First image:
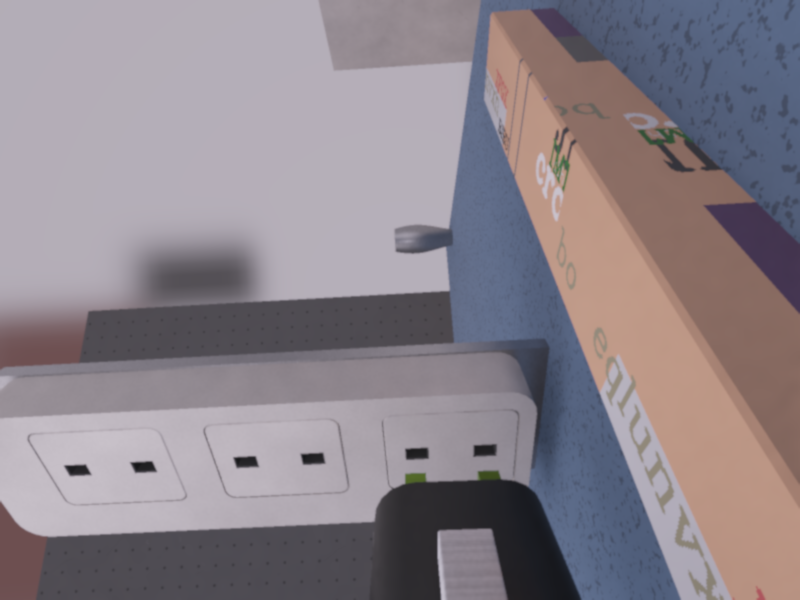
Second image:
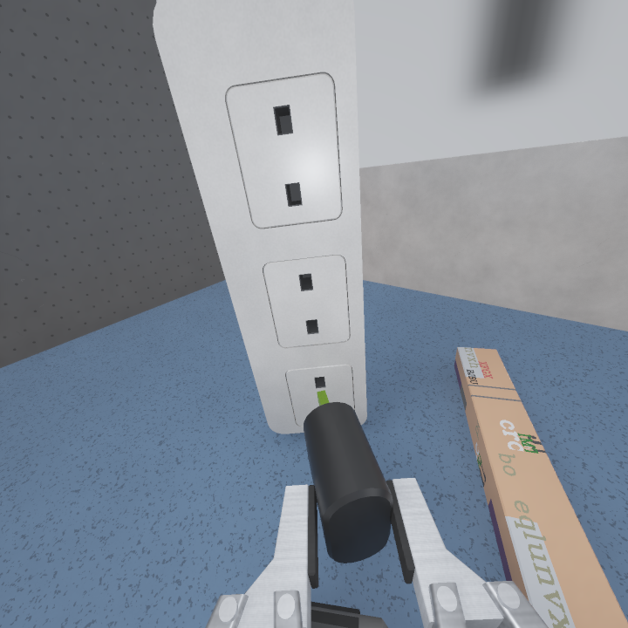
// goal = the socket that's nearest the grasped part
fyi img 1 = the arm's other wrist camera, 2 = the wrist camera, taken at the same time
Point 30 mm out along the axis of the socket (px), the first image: [463, 539]
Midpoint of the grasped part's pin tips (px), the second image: [323, 410]

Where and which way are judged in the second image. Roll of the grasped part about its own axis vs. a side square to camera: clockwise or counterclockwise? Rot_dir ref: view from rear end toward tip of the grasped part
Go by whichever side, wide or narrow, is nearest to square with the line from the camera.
Clockwise
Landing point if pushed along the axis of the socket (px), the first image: [448, 451]
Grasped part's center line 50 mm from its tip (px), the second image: [357, 522]
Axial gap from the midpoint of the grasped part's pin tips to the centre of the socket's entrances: 10 mm

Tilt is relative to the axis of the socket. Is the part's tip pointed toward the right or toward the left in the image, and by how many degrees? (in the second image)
Toward the left, 11°
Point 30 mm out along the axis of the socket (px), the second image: [324, 449]
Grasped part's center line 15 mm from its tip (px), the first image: [457, 512]

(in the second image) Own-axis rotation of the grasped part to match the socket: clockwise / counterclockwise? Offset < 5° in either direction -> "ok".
ok

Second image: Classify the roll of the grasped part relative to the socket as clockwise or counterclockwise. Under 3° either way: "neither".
neither

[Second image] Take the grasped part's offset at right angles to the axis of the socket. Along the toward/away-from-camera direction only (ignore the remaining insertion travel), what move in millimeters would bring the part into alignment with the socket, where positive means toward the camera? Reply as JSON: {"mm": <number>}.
{"mm": -1}

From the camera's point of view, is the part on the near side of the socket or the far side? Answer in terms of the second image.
The near side.
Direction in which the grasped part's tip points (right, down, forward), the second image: [-0.21, -0.45, 0.87]
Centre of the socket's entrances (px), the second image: [322, 397]
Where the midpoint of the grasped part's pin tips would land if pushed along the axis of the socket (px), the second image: [322, 396]
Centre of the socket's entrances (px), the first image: [451, 452]
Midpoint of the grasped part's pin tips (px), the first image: [451, 476]
